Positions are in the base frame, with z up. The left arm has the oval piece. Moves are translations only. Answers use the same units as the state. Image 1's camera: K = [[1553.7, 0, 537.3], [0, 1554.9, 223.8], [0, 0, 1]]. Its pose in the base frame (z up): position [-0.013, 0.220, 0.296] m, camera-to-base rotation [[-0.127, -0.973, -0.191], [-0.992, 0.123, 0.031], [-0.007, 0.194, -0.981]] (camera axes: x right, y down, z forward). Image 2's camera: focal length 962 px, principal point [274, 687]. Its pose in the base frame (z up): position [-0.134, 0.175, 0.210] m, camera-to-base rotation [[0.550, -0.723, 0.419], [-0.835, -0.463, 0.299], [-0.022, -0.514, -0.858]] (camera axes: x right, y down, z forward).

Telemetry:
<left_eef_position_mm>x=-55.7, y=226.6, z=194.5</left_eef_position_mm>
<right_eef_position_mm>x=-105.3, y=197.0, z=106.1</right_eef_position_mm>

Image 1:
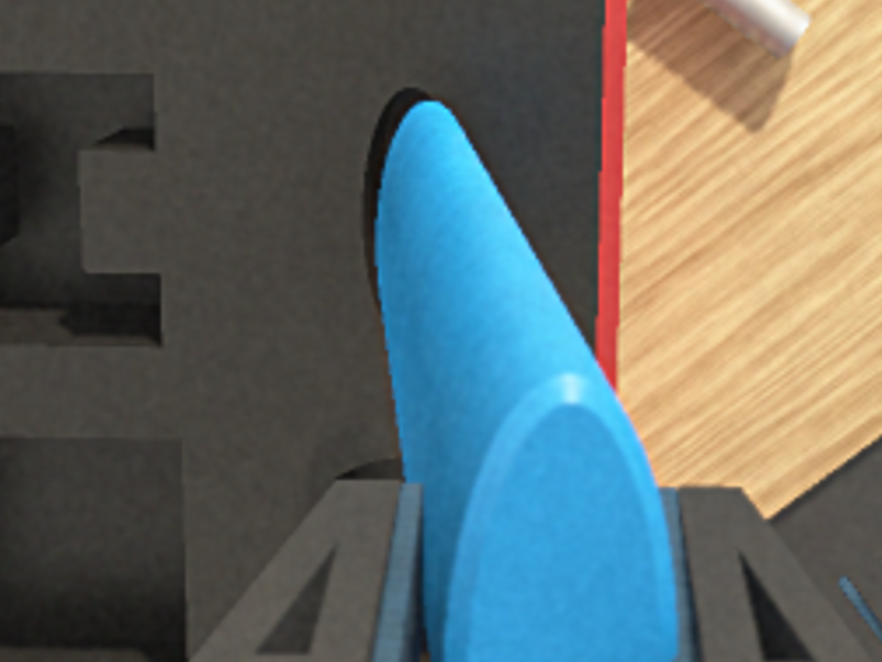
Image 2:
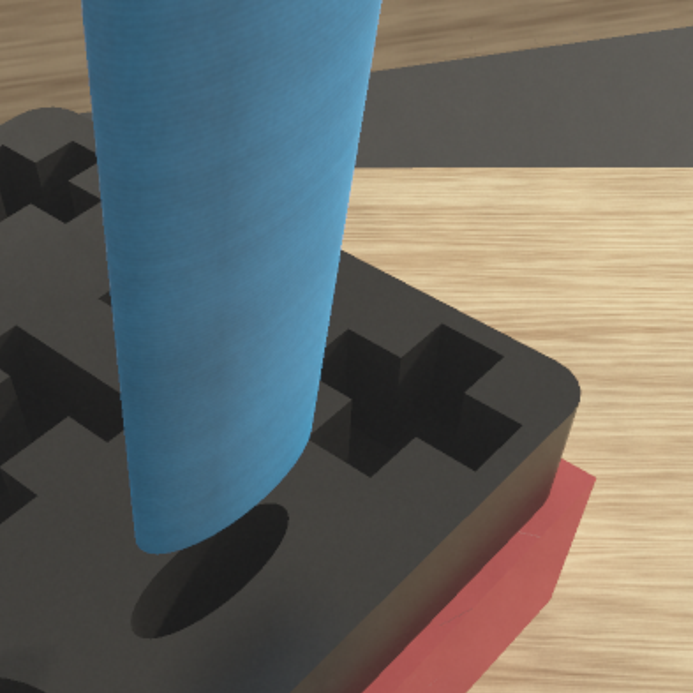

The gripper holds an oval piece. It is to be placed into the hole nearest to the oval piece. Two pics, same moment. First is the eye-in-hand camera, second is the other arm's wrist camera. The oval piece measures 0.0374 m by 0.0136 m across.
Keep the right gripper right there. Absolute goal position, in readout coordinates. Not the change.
x=-105.3, y=197.0, z=106.1
